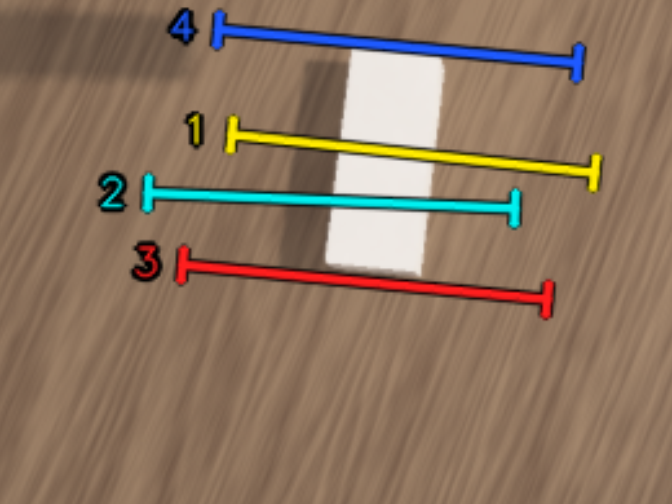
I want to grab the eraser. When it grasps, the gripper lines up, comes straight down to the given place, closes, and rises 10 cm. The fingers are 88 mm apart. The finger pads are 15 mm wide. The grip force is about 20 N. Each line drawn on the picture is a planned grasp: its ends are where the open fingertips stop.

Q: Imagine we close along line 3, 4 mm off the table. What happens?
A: It's held firmly, and lifts cleanly.
